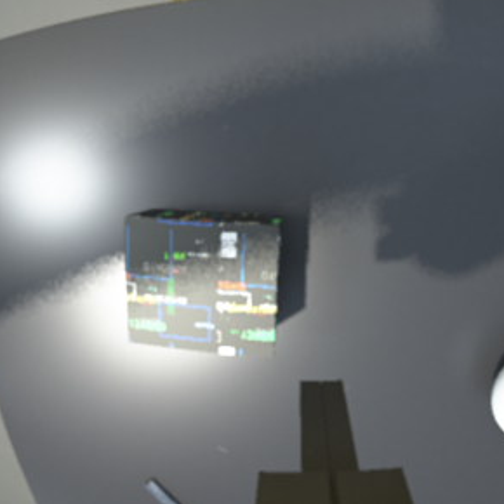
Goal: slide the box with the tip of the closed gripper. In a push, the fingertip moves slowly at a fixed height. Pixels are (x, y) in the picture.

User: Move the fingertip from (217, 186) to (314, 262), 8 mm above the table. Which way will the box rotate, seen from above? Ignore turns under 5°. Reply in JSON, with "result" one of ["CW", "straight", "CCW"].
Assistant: {"result": "CW"}
